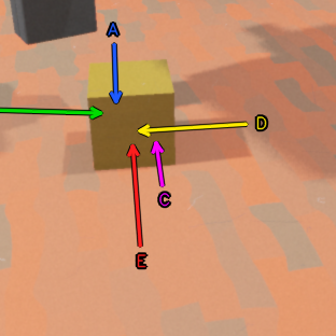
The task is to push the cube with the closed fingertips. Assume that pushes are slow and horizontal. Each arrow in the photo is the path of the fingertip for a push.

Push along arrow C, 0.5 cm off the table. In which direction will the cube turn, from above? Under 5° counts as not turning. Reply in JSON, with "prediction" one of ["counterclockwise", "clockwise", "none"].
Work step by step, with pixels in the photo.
The push goes from (162, 185) to (156, 143).
In the photo, it goes mostly up.
The center of mass is at (131, 113). Projected to the push's height, it's at (132, 133).
The push's line passes right of the center of mass.
Pushing up, right of the center of mass, turns it counterclockwise.
Answer: {"prediction": "counterclockwise"}
